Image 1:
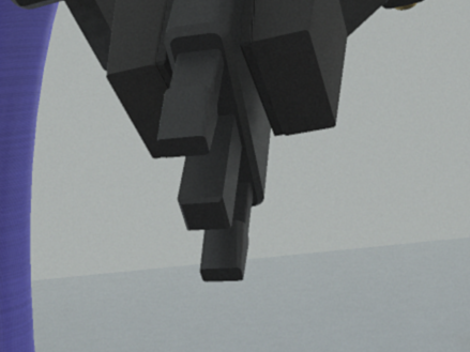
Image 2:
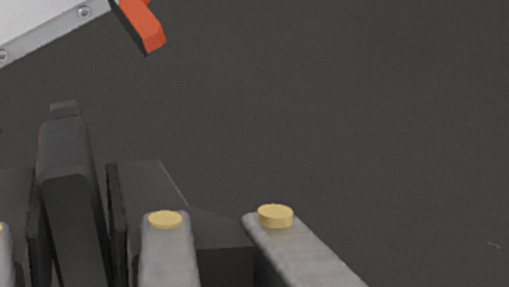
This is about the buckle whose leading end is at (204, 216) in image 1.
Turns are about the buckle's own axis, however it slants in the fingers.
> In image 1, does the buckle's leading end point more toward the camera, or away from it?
toward
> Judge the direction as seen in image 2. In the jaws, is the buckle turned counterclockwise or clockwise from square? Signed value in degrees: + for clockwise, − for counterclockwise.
-6.8
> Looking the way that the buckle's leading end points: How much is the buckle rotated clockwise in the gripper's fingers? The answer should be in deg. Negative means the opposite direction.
-6.8
